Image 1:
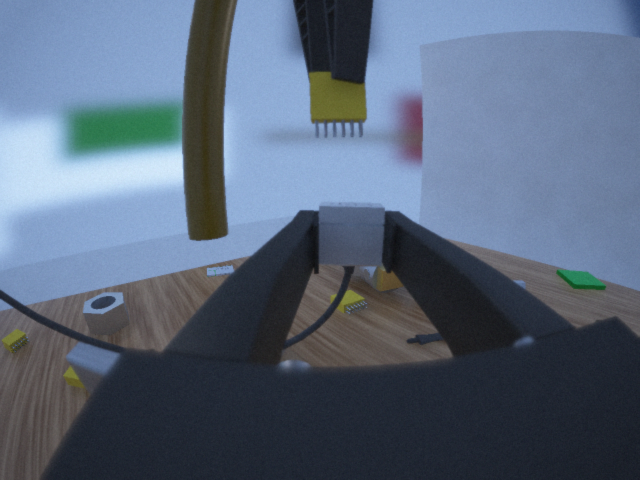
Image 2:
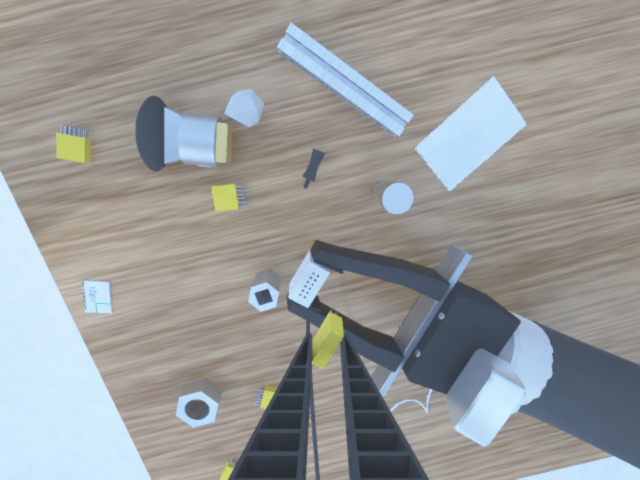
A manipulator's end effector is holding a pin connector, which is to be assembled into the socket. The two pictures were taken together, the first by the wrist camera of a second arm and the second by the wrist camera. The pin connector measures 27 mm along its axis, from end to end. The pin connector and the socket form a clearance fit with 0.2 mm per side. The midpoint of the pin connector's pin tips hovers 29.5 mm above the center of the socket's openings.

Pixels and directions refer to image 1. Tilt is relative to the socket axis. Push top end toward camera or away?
toward
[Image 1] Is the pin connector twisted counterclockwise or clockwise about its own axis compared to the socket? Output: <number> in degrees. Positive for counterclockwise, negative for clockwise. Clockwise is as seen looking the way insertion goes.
2.4
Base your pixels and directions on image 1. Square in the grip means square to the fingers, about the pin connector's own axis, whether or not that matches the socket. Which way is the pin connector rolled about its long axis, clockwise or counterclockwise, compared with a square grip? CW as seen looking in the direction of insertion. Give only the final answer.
Clockwise
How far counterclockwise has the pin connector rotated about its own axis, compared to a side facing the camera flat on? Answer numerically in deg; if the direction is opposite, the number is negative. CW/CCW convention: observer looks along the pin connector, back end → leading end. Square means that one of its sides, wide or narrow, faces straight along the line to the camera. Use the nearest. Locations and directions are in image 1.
2.3
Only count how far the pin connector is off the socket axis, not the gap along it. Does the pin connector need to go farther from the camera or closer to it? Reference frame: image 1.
Farther from the camera, by 14.8 mm.
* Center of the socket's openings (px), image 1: x=351, y=204
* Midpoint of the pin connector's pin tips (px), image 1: x=339, y=136
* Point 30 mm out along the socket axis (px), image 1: x=352, y=139
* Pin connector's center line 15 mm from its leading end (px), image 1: x=337, y=101
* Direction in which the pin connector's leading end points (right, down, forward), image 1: [0.03, 0.98, 0.22]
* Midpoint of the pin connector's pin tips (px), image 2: x=326, y=324
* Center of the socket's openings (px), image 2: x=309, y=285
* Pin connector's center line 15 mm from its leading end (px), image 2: x=326, y=337
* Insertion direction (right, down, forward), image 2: [-0.06, -0.26, 0.96]
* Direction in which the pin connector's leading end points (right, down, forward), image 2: [0.00, -0.27, 0.96]
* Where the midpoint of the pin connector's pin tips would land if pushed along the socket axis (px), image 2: x=323, y=302
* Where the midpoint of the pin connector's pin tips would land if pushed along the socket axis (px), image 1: x=338, y=208
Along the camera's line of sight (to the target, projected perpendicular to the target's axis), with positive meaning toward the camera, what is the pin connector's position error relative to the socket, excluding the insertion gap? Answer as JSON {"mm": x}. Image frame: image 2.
{"mm": -13.4}
